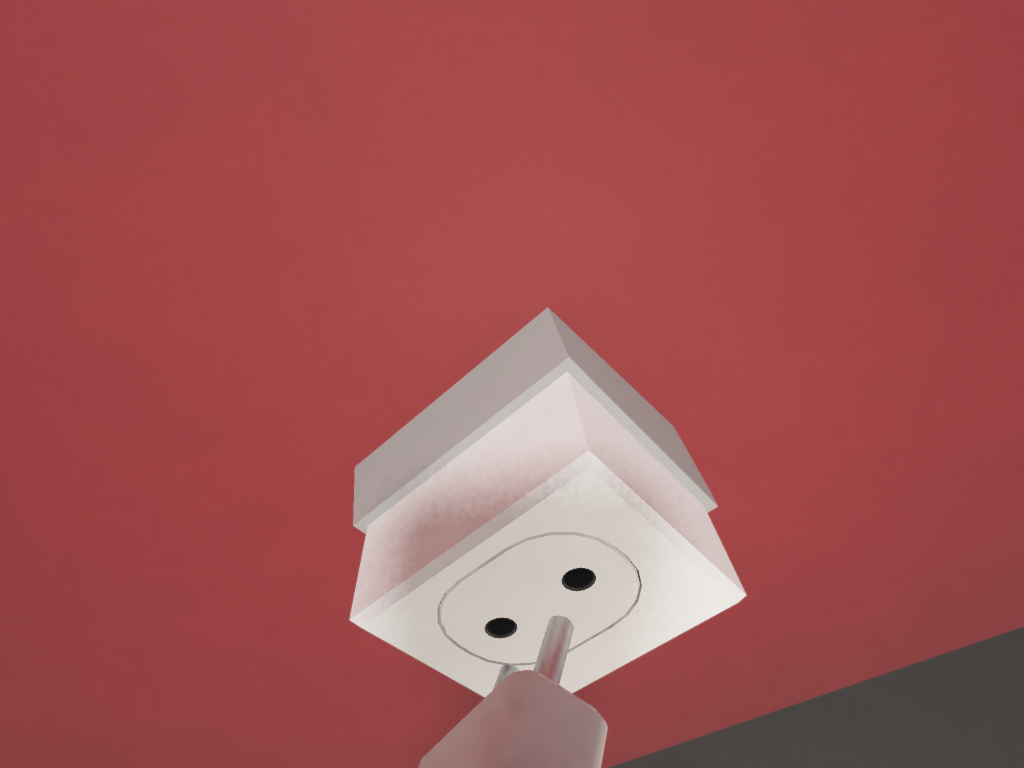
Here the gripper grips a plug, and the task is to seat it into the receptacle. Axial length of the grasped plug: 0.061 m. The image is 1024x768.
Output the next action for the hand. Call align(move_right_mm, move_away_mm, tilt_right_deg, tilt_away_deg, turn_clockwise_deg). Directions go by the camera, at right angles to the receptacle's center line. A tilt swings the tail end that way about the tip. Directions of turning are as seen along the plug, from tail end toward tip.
align(1.4, -3.6, 21, 5, 21)
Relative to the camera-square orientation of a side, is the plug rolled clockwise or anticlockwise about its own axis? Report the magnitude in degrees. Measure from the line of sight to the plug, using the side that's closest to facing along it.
Clockwise, 18°
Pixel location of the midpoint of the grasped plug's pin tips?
(535, 647)
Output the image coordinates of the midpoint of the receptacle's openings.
(538, 604)
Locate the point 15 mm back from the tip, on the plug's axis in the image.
(510, 726)
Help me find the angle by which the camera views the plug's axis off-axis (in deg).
55°
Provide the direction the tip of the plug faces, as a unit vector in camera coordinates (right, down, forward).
[0.31, -0.47, 0.83]
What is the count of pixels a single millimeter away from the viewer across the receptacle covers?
3.5
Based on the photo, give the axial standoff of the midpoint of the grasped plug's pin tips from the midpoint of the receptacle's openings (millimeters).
6 mm
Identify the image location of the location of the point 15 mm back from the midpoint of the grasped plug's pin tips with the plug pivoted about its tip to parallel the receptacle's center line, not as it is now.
(545, 733)
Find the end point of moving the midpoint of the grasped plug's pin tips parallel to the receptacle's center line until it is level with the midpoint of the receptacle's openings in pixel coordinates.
(532, 617)
